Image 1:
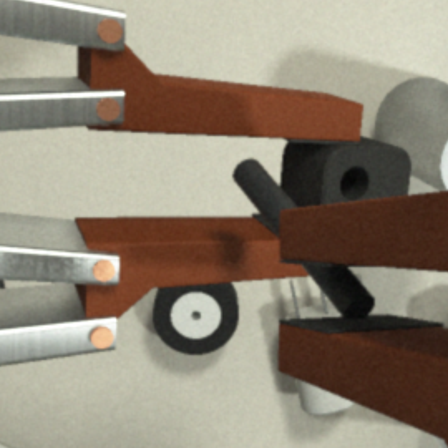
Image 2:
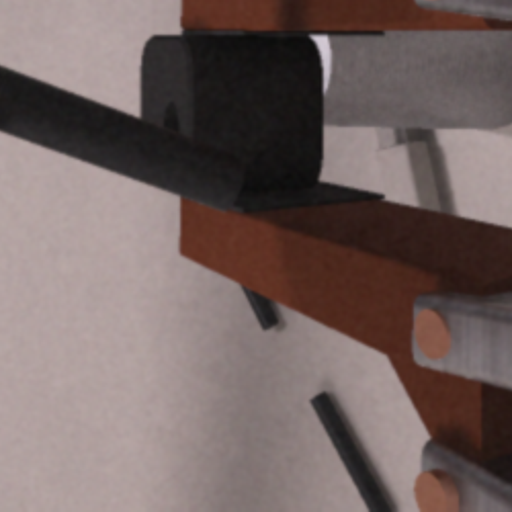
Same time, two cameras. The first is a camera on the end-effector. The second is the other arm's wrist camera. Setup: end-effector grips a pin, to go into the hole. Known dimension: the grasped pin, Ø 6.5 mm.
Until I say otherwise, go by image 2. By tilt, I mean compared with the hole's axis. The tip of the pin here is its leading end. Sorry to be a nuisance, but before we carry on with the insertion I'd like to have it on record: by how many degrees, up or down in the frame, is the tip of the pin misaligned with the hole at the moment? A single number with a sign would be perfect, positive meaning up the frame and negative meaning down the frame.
-22°

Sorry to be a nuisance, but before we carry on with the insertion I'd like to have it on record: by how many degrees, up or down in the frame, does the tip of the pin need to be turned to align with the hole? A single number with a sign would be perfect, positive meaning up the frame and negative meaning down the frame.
+22°

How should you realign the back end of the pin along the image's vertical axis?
Tilt it down

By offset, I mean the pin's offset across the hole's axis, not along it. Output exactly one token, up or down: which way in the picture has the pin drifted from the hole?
down

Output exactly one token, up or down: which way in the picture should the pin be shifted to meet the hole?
up

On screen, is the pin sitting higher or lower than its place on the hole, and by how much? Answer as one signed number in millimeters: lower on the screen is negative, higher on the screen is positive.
-7 mm

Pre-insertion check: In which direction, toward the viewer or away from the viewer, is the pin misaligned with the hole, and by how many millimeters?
Toward the viewer, 28 mm

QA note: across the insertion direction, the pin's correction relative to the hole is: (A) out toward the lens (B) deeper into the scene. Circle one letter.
B
